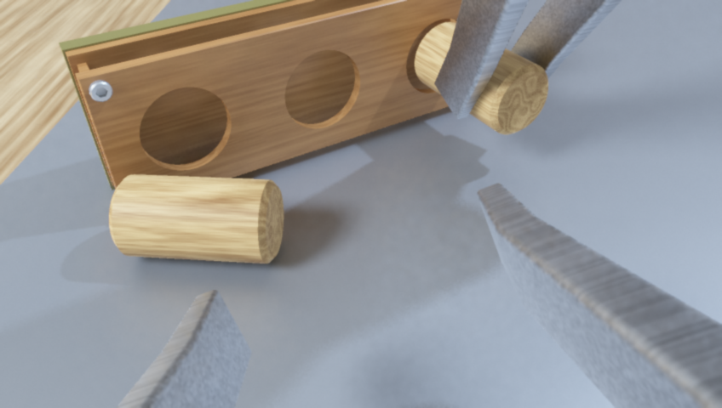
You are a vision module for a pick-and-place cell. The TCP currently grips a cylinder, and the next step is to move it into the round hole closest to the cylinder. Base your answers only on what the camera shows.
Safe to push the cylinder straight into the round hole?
Yes. It's lined up and straight, so slide it straight in.
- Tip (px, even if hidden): x=439, y=53
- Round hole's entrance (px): x=438, y=57
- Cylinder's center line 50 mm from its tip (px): x=519, y=100
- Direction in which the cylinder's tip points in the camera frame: [-0.51, -0.52, 0.69]
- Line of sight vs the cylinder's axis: 44 degrees
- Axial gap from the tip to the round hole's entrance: 0.3 mm
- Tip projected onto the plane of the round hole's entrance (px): x=438, y=53
